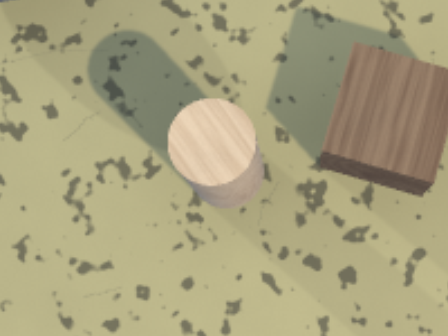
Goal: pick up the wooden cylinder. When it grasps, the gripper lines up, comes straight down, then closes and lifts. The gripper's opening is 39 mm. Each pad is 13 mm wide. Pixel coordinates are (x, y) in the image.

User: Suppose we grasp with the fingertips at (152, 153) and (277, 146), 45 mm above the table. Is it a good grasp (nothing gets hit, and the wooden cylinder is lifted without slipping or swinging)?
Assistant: Yes.
